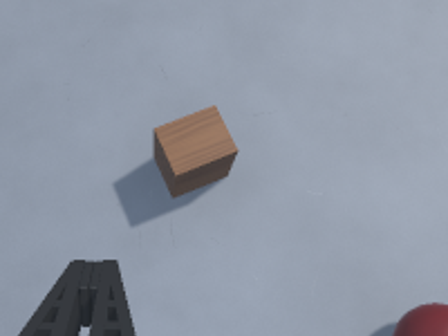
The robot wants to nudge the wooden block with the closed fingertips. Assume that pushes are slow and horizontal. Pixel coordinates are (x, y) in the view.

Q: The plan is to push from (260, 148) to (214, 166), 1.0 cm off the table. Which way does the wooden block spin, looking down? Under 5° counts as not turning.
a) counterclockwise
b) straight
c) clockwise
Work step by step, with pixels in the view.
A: In the view, it goes mostly left.
The center of mass is at (192, 154). Projected to the push's height, it's at (191, 159).
The push's line passes below the center of mass.
Pushing left, below the center of mass, turns it clockwise.
Answer: c
